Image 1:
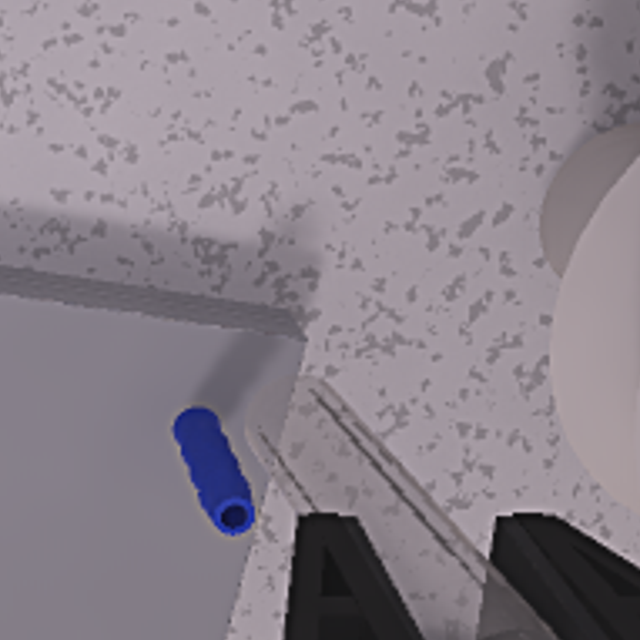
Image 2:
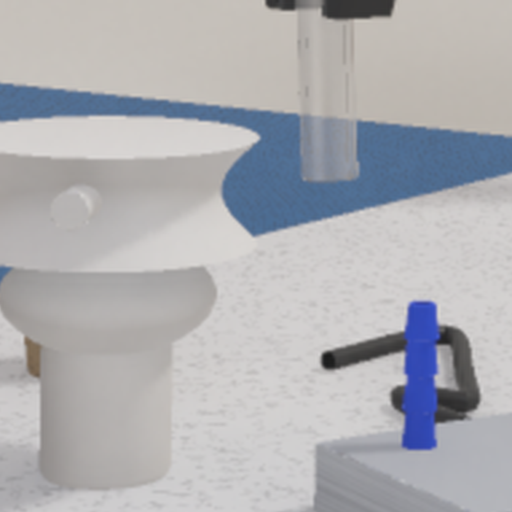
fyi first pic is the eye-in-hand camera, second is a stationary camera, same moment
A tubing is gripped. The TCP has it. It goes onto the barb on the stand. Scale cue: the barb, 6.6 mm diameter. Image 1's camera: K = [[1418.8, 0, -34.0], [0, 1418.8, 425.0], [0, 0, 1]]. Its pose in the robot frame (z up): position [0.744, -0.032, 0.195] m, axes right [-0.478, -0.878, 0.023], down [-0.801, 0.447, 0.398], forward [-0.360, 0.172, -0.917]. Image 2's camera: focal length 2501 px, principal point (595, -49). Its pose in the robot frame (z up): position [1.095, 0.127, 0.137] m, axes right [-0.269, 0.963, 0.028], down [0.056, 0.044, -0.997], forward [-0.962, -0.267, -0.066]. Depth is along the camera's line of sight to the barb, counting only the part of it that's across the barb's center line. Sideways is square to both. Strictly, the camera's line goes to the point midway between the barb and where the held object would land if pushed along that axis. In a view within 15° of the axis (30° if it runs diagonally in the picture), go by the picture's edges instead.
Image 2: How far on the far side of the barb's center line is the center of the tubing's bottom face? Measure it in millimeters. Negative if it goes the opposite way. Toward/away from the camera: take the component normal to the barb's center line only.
-17

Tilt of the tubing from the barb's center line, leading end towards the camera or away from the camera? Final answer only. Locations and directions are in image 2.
Towards

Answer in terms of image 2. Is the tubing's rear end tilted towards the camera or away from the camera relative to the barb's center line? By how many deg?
4 degrees away

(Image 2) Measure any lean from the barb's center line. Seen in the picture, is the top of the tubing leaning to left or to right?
left
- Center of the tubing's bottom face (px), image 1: (292, 419)
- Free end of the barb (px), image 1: (234, 516)
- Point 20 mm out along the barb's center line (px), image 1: (270, 600)
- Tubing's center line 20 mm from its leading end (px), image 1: (364, 510)
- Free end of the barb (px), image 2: (422, 303)
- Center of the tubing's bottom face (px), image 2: (329, 179)
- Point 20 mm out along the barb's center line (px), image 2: (424, 196)
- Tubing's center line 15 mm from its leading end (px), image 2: (327, 95)
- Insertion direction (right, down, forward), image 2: [-0.03, 1.00, 0.07]
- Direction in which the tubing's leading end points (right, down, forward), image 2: [0.03, 1.00, 0.01]
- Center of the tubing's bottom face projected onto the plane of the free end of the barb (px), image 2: (326, 321)
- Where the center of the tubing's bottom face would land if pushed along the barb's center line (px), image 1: (240, 331)

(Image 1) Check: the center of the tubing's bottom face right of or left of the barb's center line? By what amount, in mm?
10 mm right

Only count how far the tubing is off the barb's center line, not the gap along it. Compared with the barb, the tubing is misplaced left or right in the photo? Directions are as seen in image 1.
Right

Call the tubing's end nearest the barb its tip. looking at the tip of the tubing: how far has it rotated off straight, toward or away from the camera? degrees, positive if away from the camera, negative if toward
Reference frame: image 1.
-2°

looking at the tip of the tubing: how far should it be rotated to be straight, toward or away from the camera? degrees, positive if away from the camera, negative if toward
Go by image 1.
+2°
